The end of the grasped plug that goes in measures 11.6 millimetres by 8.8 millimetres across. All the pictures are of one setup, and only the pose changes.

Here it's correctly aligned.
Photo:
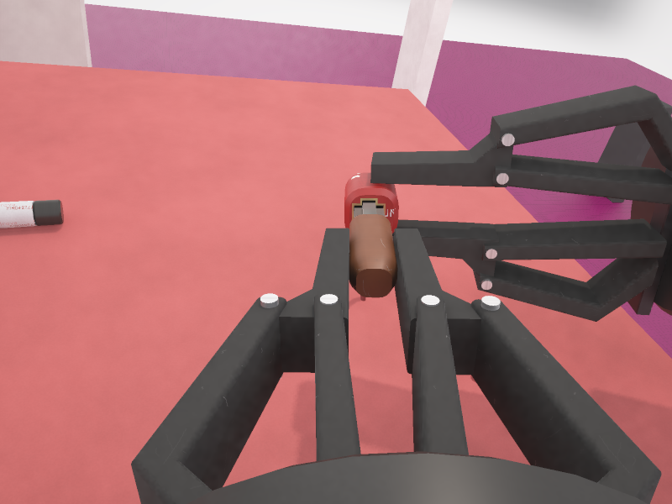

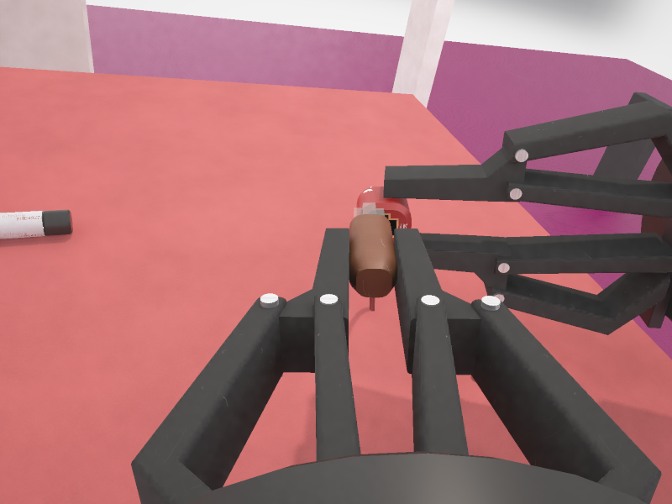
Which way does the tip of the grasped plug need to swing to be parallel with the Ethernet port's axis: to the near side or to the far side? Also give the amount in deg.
0 degrees
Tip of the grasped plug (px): [368, 215]
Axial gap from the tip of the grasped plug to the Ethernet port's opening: 0 mm

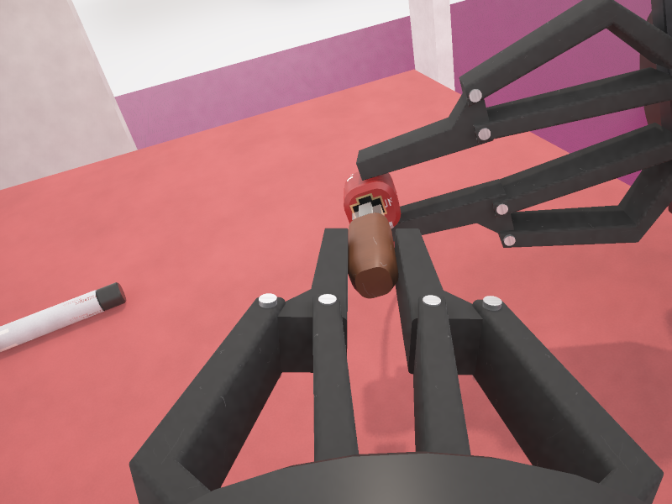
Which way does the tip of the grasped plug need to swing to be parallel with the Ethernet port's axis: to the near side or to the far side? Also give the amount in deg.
0 degrees
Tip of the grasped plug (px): [369, 215]
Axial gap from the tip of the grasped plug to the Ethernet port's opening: 7 mm

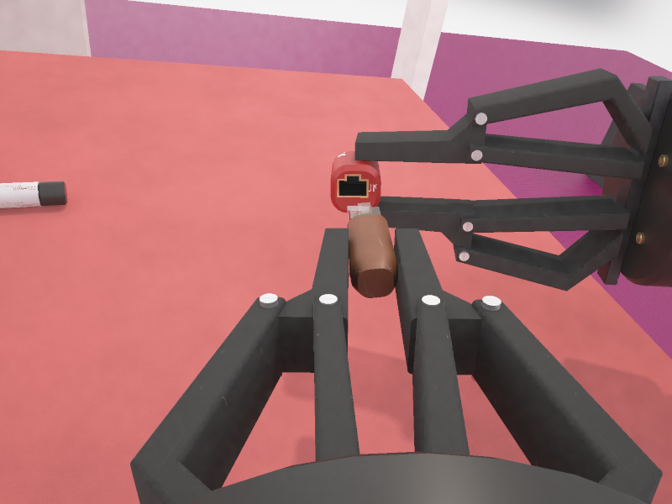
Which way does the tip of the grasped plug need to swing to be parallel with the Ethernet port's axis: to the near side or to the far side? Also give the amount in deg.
0 degrees
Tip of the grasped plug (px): [365, 215]
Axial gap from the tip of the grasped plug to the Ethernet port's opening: 21 mm

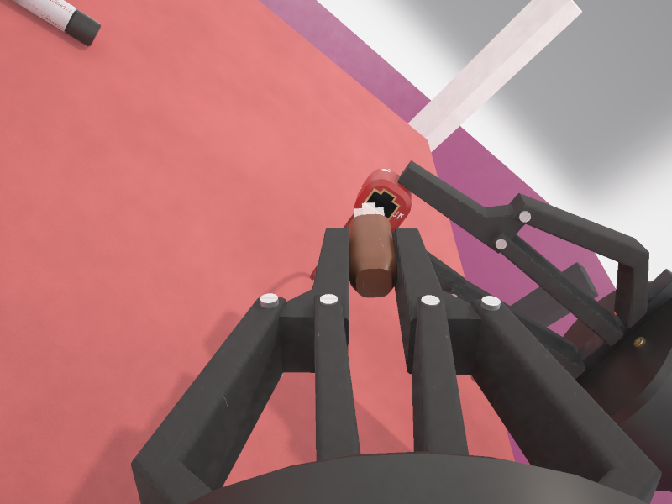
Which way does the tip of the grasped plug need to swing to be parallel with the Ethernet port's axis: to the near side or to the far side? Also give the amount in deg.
3 degrees to the far side
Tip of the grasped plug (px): [368, 215]
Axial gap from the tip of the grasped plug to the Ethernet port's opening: 16 mm

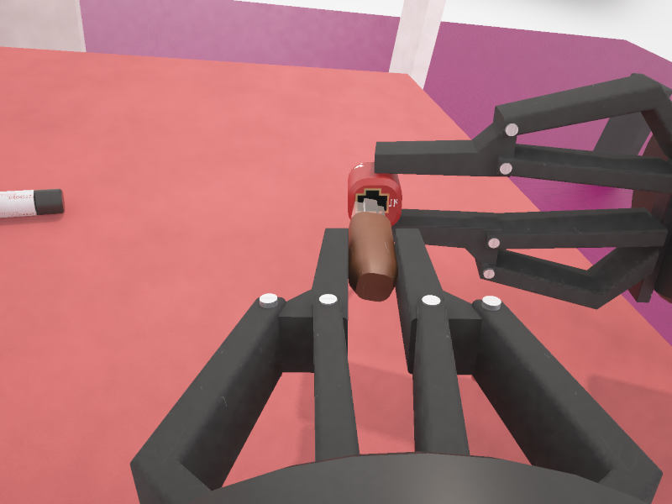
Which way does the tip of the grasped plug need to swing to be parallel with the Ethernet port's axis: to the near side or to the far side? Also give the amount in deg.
2 degrees to the far side
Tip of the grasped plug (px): [367, 211]
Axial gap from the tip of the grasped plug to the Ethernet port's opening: 5 mm

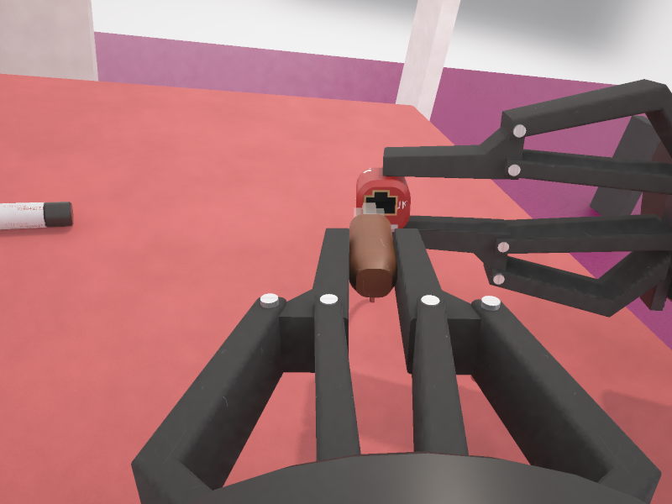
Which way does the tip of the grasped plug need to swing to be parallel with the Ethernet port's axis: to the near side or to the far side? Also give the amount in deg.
3 degrees to the far side
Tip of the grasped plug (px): [368, 215]
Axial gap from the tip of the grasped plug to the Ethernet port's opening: 4 mm
